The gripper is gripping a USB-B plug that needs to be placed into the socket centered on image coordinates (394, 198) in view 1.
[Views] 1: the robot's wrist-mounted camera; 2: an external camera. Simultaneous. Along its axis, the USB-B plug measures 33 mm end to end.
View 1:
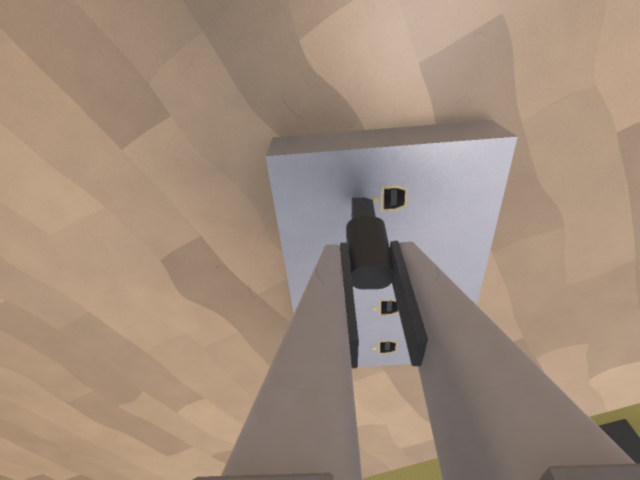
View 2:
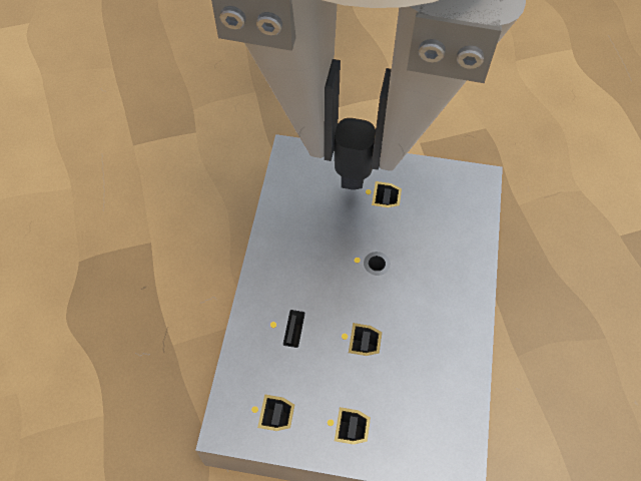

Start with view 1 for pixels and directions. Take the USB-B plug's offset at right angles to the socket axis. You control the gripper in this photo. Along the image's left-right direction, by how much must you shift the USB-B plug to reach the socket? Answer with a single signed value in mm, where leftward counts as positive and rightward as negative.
-11.8 mm

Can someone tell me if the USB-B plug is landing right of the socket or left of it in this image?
It's landing left of it.

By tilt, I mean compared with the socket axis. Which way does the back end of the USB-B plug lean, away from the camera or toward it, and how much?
Away from the camera, 9.4 degrees.

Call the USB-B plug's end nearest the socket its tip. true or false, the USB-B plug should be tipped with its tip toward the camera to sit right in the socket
false

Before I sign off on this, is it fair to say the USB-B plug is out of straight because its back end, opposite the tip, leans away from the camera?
Yes

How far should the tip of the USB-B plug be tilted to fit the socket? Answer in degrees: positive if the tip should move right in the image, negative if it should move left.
-3.1°

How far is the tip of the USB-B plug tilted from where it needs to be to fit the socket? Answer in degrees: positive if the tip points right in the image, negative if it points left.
+3.1°

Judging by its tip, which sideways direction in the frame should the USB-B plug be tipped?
Left
